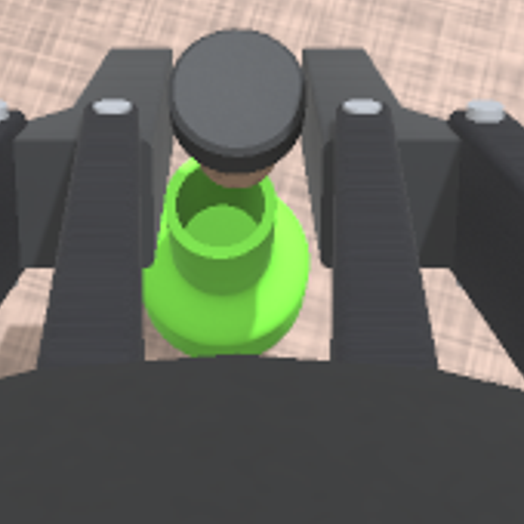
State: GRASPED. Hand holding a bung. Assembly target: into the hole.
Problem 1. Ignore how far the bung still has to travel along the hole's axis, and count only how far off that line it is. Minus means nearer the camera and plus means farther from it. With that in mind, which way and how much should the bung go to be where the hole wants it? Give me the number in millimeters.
-5.1 mm

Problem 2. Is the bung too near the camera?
No

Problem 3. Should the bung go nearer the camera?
Yes

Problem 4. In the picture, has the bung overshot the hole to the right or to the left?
It has overshot to the right.

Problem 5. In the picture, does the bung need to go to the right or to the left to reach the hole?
It needs to go to the left.

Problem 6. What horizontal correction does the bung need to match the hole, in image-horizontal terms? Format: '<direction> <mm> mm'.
left 3.1 mm
